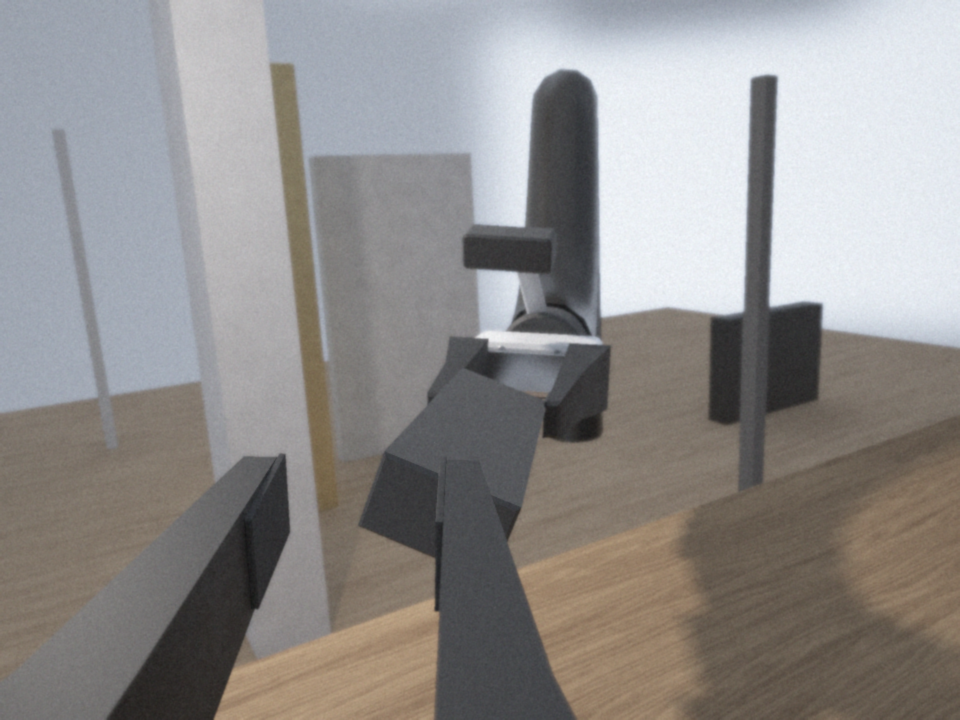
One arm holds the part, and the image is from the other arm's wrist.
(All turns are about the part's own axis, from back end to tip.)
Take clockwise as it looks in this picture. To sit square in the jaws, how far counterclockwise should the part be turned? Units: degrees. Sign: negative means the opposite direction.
18.9
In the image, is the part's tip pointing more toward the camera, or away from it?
toward
